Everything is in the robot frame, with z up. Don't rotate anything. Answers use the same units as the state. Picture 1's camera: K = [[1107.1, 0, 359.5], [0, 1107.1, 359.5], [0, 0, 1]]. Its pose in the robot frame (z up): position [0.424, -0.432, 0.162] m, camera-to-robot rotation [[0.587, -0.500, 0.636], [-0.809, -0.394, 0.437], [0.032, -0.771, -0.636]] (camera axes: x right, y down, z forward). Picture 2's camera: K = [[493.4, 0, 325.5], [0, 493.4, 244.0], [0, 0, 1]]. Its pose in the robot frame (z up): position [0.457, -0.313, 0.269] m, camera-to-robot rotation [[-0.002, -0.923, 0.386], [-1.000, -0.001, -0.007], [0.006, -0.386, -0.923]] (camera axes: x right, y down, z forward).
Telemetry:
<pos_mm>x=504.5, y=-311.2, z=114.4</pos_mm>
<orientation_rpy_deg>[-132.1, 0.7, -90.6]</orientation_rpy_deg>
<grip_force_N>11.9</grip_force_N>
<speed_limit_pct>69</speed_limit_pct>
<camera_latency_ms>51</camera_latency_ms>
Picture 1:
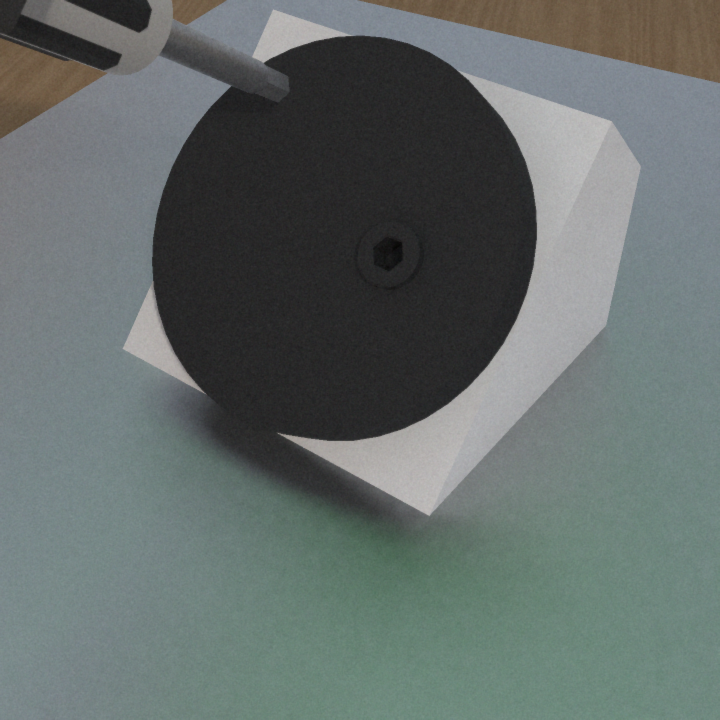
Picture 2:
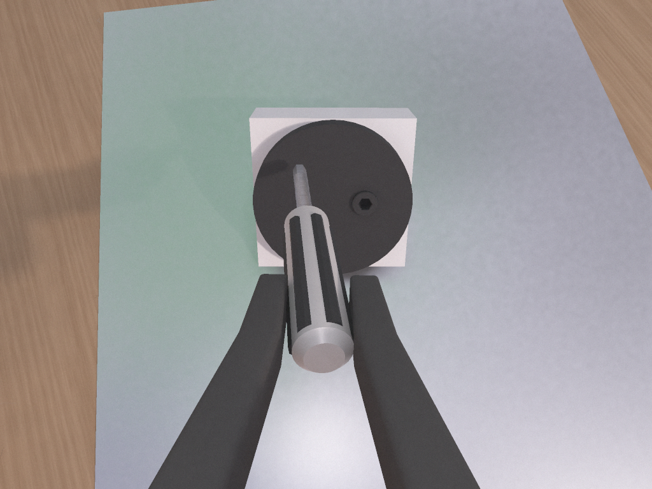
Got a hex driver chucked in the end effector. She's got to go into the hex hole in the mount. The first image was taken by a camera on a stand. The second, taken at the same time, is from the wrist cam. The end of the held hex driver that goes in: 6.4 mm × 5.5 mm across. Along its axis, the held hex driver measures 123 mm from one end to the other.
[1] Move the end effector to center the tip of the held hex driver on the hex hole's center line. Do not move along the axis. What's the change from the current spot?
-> x=-14.1, y=-33.1, z=-15.9
